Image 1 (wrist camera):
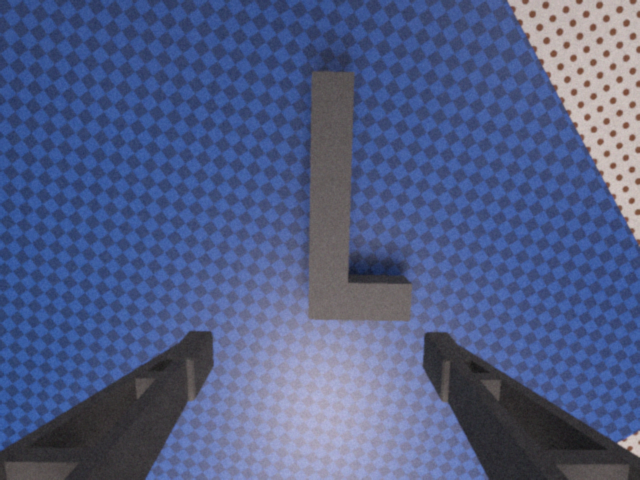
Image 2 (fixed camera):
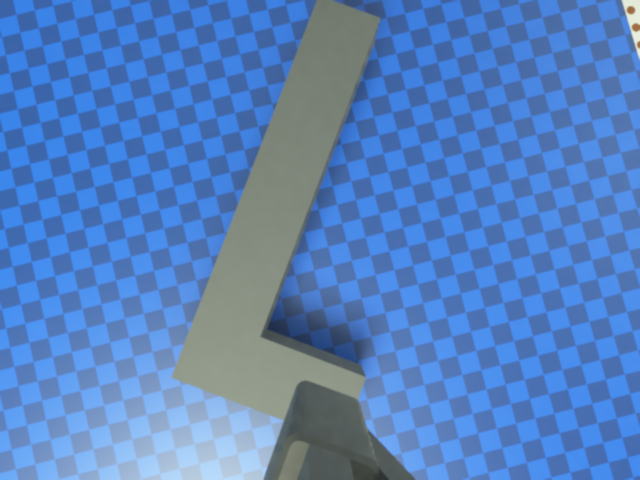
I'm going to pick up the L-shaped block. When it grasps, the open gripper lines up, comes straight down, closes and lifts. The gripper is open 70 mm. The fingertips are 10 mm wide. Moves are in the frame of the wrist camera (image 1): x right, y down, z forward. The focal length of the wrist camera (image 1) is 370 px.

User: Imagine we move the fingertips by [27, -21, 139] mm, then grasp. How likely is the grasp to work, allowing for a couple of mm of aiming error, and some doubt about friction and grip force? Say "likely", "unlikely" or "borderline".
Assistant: borderline
